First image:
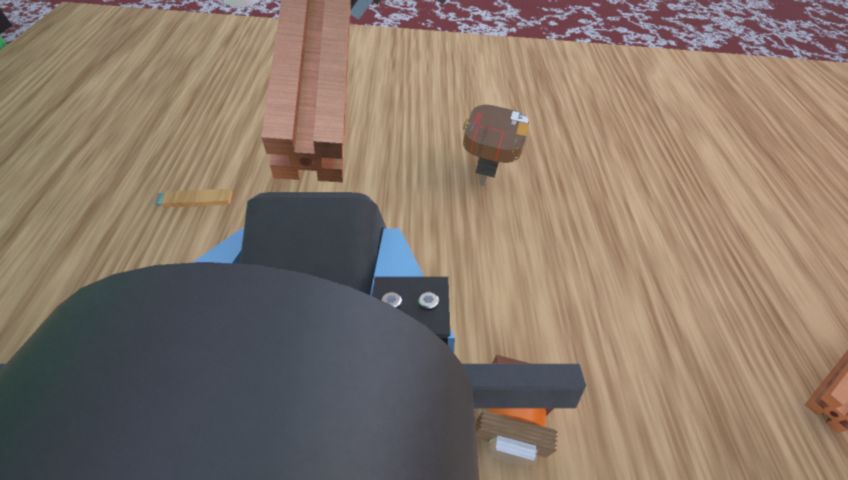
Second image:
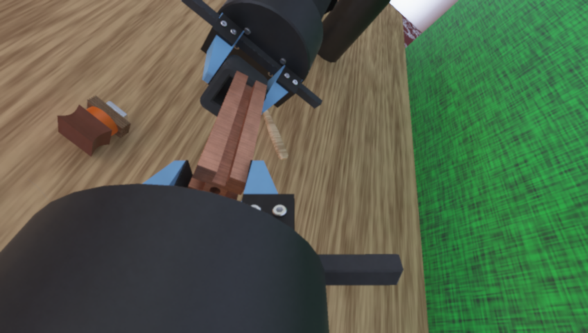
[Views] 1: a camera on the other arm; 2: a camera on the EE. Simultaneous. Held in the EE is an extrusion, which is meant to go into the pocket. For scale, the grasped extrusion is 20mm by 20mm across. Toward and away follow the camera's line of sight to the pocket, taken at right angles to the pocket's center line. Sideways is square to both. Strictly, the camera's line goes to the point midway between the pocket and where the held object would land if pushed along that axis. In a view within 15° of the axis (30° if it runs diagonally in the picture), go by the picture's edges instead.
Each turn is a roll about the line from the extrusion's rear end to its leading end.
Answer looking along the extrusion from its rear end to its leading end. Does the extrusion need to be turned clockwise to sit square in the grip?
no
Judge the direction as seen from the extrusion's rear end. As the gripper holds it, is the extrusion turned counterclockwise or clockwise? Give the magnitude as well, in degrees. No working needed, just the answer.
clockwise, 29°
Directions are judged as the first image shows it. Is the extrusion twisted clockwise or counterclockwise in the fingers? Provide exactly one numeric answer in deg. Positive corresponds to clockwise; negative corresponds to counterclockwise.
-29
